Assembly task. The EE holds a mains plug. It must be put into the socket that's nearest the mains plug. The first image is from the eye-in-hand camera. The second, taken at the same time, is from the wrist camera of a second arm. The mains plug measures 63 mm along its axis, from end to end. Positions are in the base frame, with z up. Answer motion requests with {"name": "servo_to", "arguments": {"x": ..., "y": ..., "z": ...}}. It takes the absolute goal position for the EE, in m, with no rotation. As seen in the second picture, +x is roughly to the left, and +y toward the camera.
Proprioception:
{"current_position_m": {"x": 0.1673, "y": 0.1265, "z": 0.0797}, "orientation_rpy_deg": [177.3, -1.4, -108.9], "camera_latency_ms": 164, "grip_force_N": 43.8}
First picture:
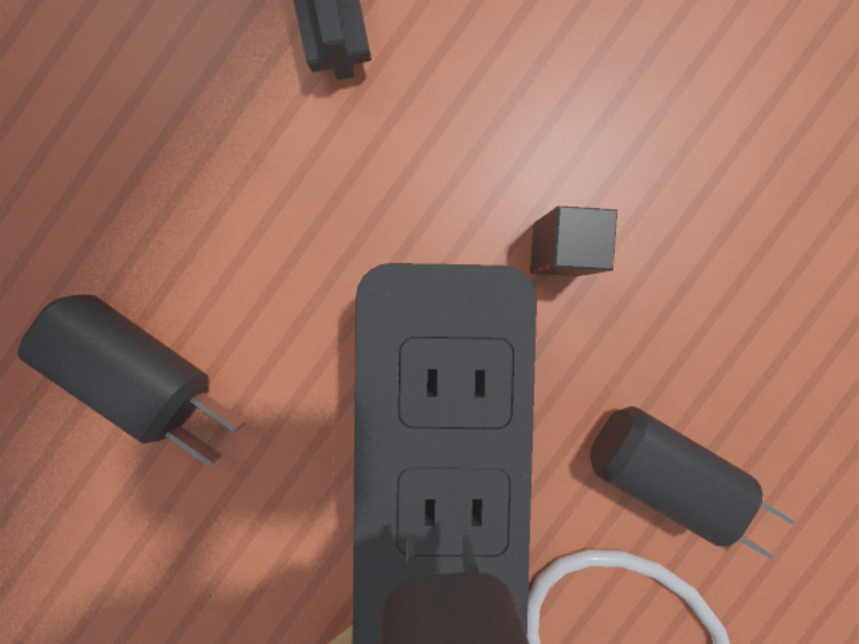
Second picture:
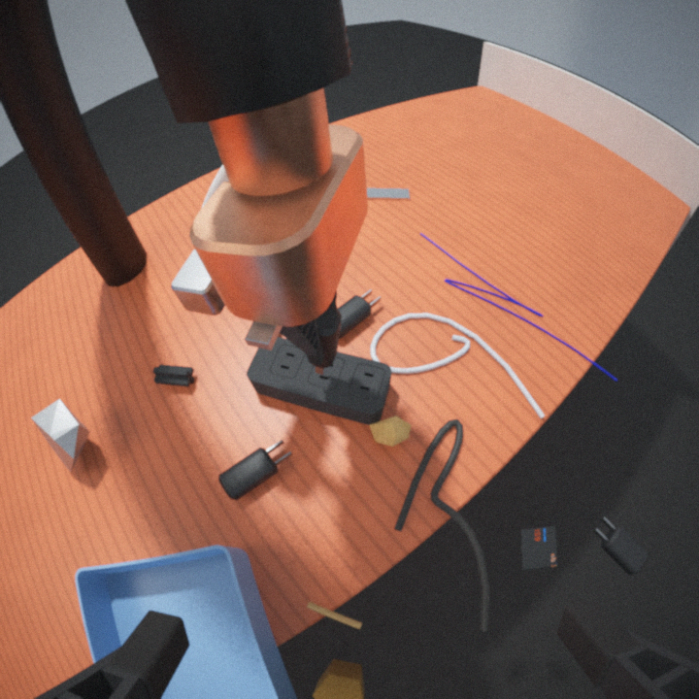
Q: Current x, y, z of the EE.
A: {"x": 0.1673, "y": 0.1265, "z": 0.0797}
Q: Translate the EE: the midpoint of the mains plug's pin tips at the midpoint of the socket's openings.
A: {"name": "servo_to", "arguments": {"x": 0.1653, "y": 0.1219, "z": 0.0637}}
